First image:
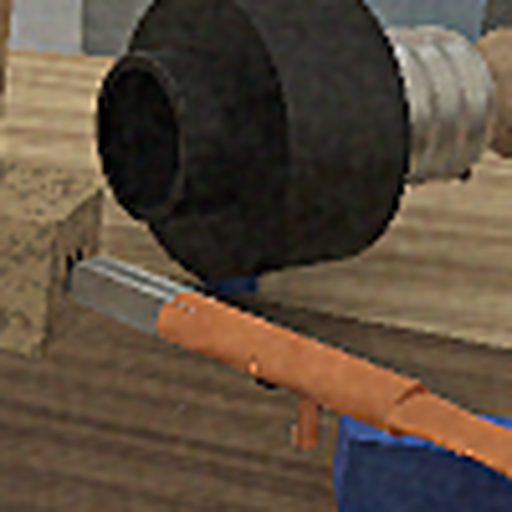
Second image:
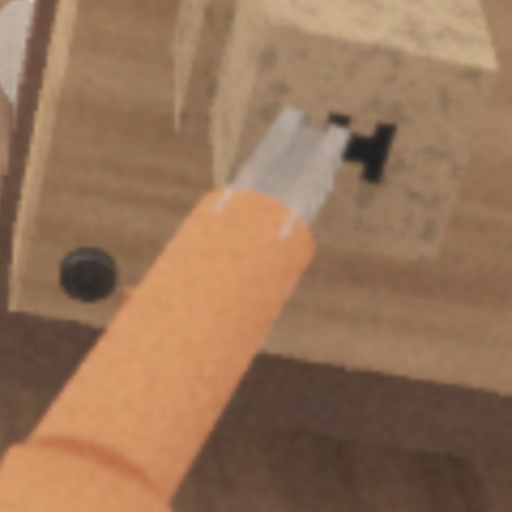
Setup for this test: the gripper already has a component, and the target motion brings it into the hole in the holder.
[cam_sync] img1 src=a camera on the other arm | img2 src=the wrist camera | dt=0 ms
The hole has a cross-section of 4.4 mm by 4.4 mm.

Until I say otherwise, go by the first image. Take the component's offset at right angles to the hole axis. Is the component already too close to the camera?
Yes
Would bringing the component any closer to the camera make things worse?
Yes
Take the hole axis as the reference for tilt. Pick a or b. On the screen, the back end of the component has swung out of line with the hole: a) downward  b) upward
a
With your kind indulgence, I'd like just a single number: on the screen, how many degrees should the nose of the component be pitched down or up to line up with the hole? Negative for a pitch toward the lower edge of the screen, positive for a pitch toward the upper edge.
-6.5°
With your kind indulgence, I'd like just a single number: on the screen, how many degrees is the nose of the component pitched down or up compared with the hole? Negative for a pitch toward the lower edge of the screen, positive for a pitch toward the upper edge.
+6.5°
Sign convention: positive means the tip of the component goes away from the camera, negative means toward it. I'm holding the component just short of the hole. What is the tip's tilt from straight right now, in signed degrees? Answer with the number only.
18.3
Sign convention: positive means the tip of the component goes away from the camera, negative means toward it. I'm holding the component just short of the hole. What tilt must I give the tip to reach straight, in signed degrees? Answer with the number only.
-18.3
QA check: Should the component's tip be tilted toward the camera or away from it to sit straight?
The tip should be tilted 18.3° toward the camera.
